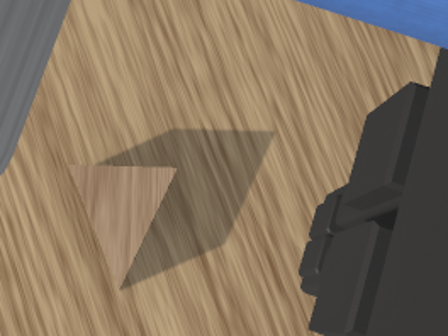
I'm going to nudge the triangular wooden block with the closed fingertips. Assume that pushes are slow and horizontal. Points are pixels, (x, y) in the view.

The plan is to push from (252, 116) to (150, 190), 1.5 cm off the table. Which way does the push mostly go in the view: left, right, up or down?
left

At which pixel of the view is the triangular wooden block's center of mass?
(121, 210)

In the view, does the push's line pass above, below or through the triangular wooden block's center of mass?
Through it

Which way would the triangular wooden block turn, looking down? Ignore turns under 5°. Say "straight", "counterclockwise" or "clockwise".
straight
